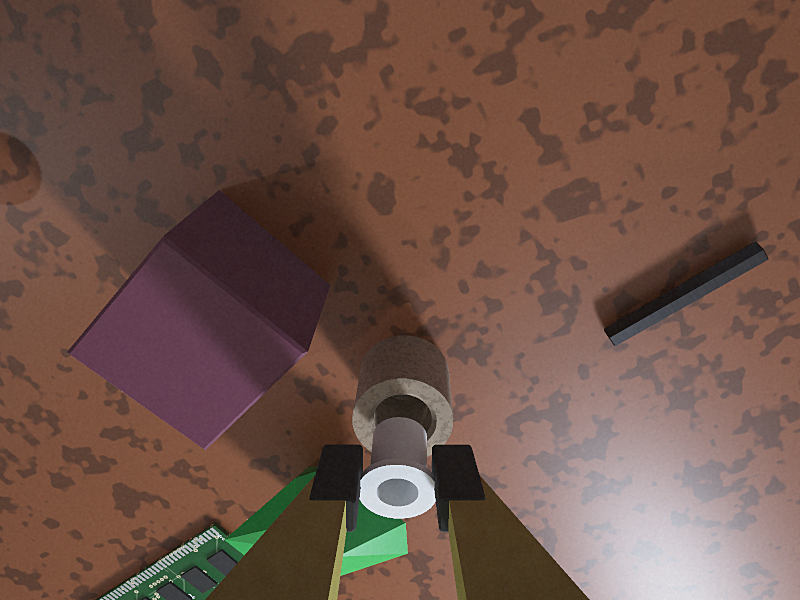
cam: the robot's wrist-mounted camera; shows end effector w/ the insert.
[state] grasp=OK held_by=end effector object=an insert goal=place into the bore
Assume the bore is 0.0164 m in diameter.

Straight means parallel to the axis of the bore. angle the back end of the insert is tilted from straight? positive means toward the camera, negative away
-8°

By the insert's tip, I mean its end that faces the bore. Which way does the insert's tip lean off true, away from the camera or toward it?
Toward

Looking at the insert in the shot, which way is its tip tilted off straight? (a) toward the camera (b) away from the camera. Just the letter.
a

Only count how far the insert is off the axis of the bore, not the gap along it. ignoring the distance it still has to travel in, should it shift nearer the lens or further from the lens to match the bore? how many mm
nearer the lens, 1.5 mm

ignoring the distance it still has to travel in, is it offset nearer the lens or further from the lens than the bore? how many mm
further from the lens, 1.5 mm

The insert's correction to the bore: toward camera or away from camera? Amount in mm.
Toward camera, 1.5 mm.
